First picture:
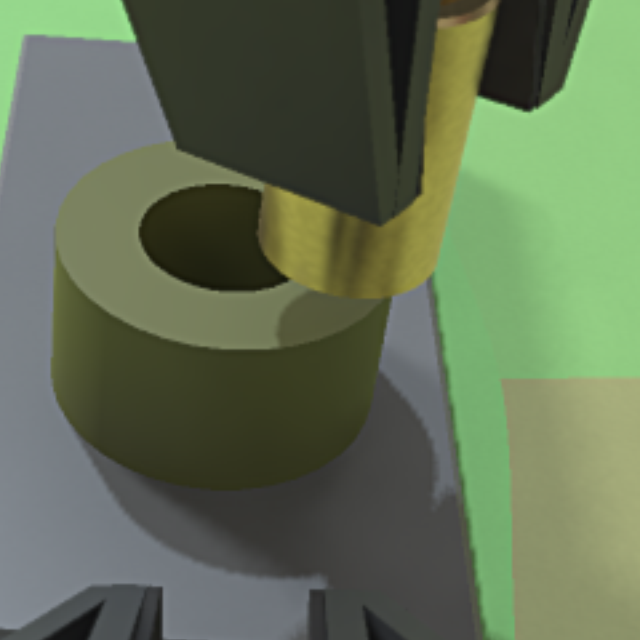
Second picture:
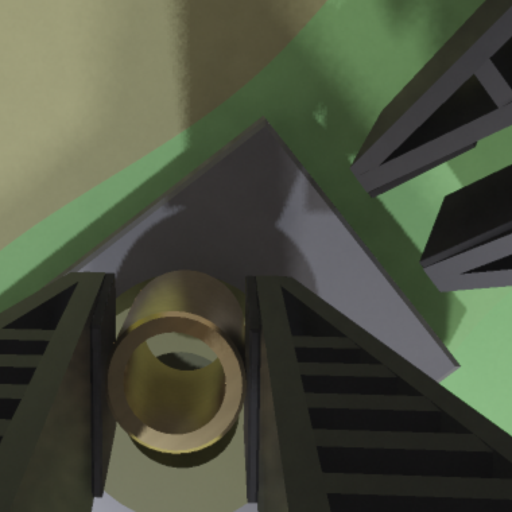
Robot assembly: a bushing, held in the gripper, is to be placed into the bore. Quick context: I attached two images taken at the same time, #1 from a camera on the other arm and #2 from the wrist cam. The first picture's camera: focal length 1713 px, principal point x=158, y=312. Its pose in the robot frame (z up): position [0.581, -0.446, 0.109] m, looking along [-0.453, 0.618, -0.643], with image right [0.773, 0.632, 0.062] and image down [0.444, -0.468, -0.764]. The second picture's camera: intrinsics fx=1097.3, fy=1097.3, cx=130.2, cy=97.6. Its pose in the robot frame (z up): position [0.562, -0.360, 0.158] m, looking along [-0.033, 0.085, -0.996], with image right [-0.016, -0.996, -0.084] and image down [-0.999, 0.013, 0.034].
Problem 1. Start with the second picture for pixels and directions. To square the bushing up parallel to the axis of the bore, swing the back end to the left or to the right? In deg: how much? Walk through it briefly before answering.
Tip at x=186, y=328
20 mm back along its center line: x=176, y=375
If it were straight, that would be at x=179, y=378
The difference has a component of 3.3 px to the left
At about 10.26 px/mm, that's 3.3 / 10.26 = 0.3 mm
Its back end leans asin(0.3 / 20) = 1° that way, so its tip points to the right
Final answer: right, 1°

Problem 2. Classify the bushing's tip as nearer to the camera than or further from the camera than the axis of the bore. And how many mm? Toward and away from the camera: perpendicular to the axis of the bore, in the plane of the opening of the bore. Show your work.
The second picture: tip at x=186, y=328, bore at x=180, y=410
The first picture: tip at x=348, y=240, bore at x=227, y=236
Let g be the gap along the axis, d the offset away from the second picture's camera, and s the offset to the right in the second picture
s ≈ -0.6 mm
In the second picture it looks -9.1 mm out along the axis: 0.31 g + 0.95 d + 0.01 s = -9.1
In the first picture it looks 0.6 mm out along the axis: 0.8 g + 0.4 d - 0.45 s = 0.6
Solving: g = 6.2 mm, d = -11.6 mm
Final answer: nearer, 11.6 mm
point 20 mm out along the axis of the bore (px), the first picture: x=251, y=20
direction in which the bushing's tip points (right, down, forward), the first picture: [-0.08, 0.76, 0.64]
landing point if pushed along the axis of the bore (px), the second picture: x=187, y=316
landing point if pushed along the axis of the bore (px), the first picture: x=337, y=305

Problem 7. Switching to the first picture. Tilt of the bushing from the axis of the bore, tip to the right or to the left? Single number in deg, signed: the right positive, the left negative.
-1
